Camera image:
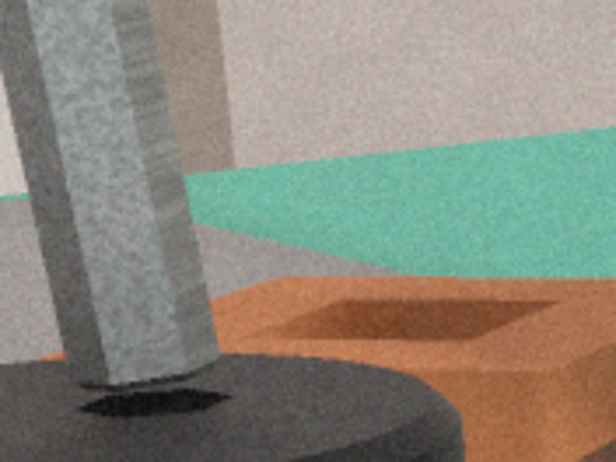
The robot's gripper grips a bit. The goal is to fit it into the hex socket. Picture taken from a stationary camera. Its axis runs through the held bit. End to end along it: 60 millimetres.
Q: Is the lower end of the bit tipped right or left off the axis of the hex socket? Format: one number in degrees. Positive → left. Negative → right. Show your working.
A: Lower end at (148, 378)
20 mm back along its center line: (79, 61)
If it were straight, that would be at (108, 58)
The difference has a component of 29.4 px left
At about 16.79 px/mm, that's 29.4 / 16.79 = 1.8 mm
Its back end leans asin(1.8 / 20) = 5° that way, so its lower end points right
Answer: -5
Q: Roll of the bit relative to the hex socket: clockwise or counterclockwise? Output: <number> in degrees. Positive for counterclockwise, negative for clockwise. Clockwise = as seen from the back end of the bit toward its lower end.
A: -2
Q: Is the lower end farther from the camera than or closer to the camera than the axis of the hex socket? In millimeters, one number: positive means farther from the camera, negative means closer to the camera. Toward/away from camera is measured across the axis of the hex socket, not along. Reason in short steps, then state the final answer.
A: Lower end at (148, 378), hex socket at (154, 402)
Gap along the axis ≈ 1.6 mm
Pushed straight in, it lands at (151, 402)
Its miss has a component of 0.2 px farther from the camera
Scale that way ≈ 2.75 px/mm
Offset = 0.2 / 2.75 = 0.1 mm
Answer: 0.1
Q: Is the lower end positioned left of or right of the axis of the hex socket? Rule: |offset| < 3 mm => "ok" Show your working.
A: Lower end at (148, 378), hex socket at (154, 402)
Gap along the axis ≈ 1.6 mm
Pushed straight in, it lands at (151, 402)
Its miss has a component of 3.1 px left
Scale that way ≈ 16.15 px/mm
Offset = 3.1 / 16.15 = 0.2 mm
Answer: ok
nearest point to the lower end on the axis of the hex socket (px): (151, 378)
